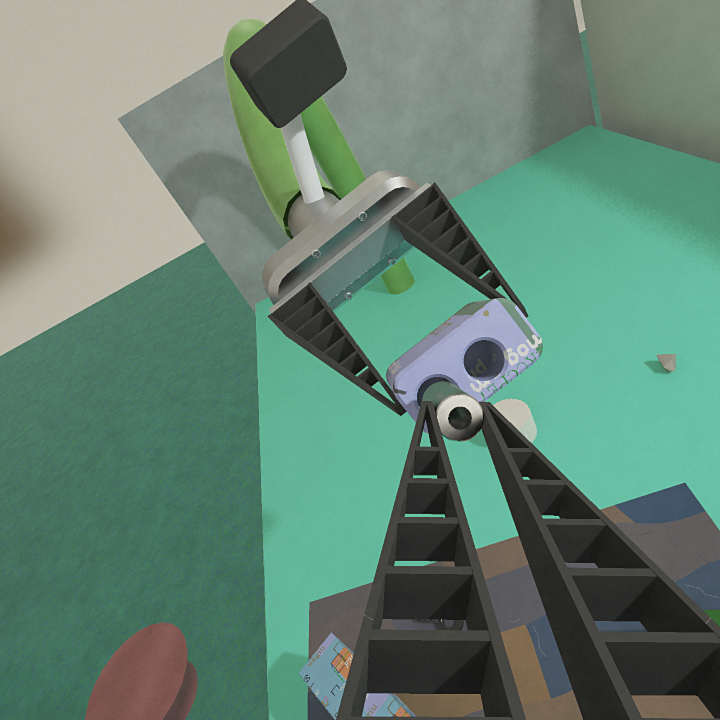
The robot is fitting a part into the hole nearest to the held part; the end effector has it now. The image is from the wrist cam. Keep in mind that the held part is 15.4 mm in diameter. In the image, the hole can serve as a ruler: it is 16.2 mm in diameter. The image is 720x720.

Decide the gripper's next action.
It's lined up and straight, so slide it straight in.
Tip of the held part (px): [442, 402]
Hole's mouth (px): [437, 397]
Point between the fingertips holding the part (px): [454, 408]
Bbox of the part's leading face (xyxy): [422, 381, 463, 422]
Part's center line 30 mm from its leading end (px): [459, 417]
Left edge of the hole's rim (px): [417, 397]
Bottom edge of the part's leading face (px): [442, 422]
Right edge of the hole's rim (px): [458, 397]
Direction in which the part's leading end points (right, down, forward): [-0.02, -0.08, 1.00]
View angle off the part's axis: 14°
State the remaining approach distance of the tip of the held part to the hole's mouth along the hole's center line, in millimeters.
Unclear when looking along the axis: roughly 0 to 18 mm. A side view would settle it.
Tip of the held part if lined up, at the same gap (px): [442, 402]
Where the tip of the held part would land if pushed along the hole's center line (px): [437, 397]
